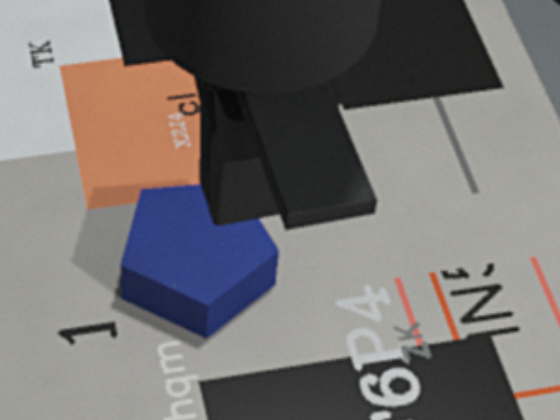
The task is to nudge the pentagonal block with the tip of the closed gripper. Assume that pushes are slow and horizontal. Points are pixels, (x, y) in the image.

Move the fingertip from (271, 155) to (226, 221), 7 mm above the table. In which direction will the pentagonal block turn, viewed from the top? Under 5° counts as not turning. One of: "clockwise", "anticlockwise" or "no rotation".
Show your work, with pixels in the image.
In the image, it goes mostly down.
The center of mass is at (196, 254). Projected to the push's height, it's at (195, 261).
The push's line passes through the center of mass.
Pushing down, through the center of mass, slides it with almost no turn.
Answer: no rotation
